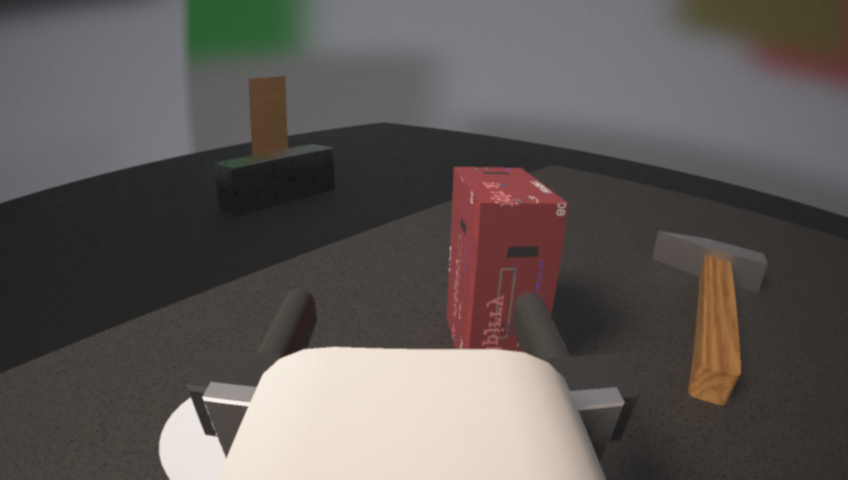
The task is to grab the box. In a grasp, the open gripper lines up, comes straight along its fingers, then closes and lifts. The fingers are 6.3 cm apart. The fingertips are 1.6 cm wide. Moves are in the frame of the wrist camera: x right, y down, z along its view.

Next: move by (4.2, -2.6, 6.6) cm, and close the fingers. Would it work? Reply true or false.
true

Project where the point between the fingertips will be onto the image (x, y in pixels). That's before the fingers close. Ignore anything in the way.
(506, 232)
